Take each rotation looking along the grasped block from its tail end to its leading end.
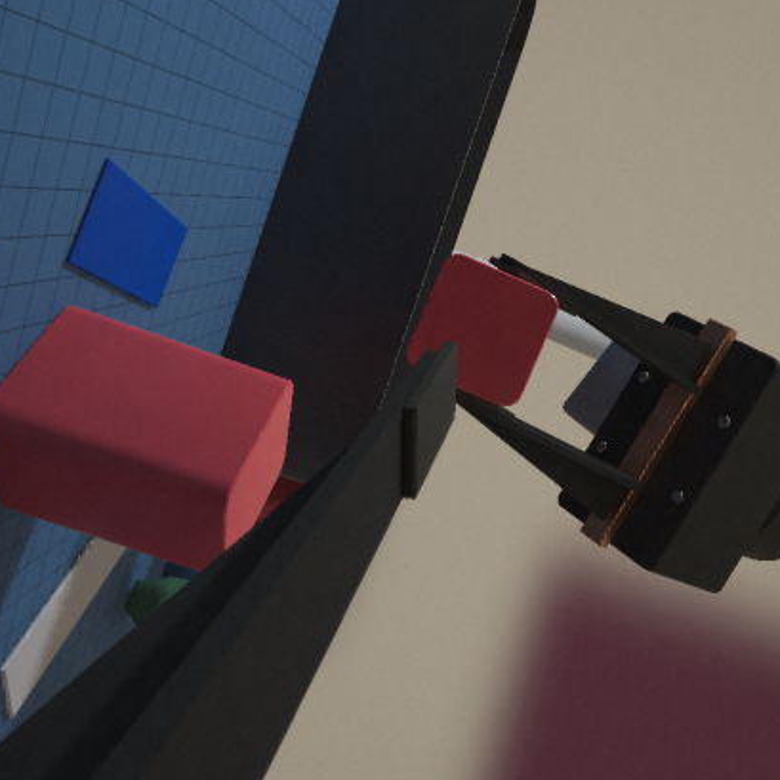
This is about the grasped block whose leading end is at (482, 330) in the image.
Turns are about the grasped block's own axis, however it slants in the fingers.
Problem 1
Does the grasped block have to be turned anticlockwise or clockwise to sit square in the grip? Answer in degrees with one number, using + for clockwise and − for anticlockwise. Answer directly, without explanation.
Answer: -8
